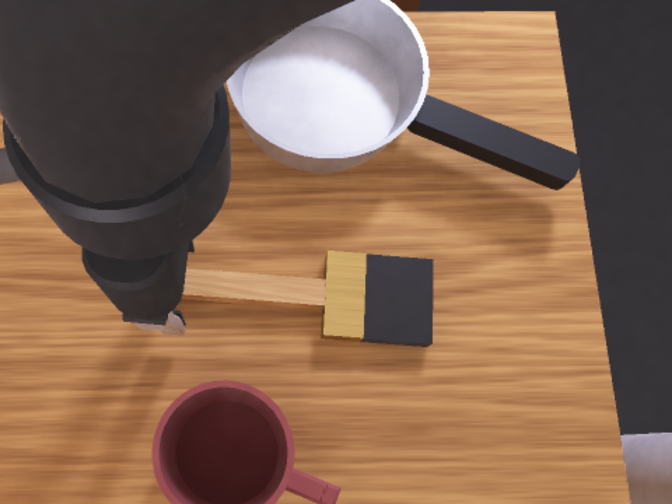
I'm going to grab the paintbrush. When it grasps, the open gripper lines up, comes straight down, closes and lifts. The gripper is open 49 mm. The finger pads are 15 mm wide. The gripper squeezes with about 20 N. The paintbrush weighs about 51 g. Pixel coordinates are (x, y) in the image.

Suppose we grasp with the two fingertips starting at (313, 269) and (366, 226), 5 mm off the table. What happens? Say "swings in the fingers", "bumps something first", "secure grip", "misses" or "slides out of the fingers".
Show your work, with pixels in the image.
Way in: a finger hits the paintbrush at (315, 278).
Answer: bumps something first
